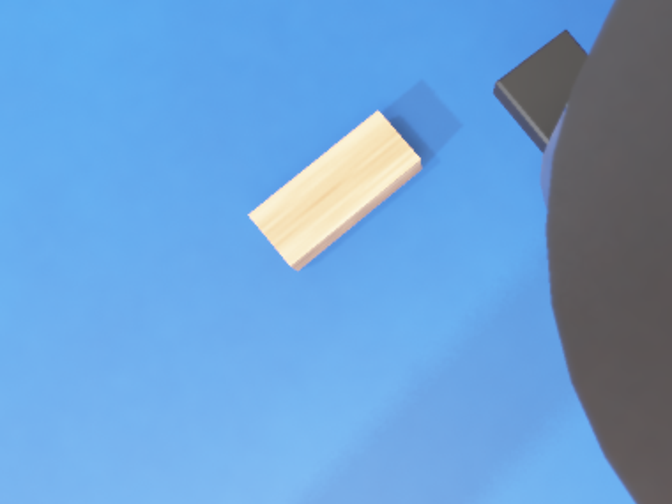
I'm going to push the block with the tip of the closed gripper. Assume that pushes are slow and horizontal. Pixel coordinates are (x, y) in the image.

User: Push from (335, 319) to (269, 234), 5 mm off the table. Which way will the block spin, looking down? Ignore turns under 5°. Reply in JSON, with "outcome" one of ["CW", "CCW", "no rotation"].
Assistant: {"outcome": "CW"}

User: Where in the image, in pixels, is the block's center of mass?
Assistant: (337, 191)

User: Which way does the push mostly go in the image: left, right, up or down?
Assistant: up
